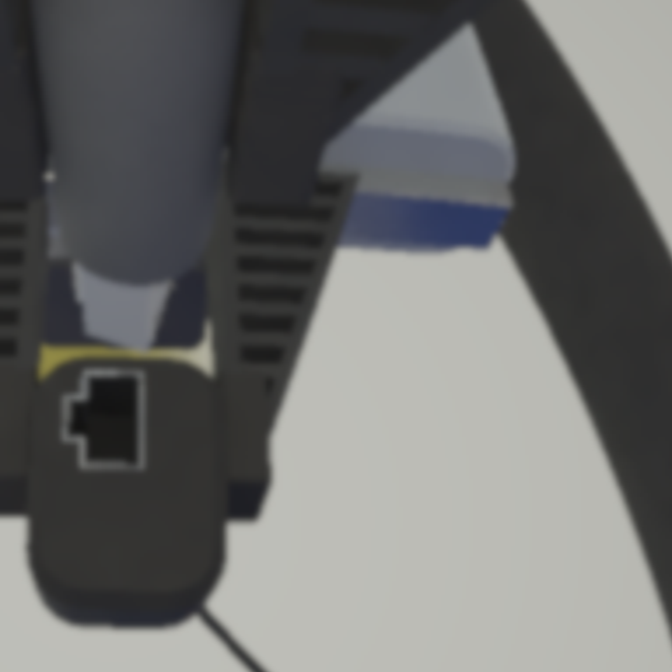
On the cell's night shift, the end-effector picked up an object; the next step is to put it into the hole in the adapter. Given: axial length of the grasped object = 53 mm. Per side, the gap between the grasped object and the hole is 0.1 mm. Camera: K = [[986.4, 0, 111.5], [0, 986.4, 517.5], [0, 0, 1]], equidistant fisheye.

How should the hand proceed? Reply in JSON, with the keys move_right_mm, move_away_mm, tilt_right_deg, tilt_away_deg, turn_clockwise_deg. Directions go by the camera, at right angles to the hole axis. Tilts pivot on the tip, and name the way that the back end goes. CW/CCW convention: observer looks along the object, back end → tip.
{"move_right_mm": -1.8, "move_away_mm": -4.9, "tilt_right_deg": 2, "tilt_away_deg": 0, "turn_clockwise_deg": -19}
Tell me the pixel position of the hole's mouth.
[112, 418]
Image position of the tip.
[135, 296]
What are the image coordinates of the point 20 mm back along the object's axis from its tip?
[136, 191]
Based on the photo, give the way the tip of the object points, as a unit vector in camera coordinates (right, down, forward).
[0.02, 0.25, 0.97]
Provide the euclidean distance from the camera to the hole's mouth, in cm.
12.3 cm
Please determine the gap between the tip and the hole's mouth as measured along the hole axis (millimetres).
24
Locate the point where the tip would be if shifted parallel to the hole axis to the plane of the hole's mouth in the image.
[129, 383]
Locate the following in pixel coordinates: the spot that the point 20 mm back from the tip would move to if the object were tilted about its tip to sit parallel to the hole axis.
[143, 191]
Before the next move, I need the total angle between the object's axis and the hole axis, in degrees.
2
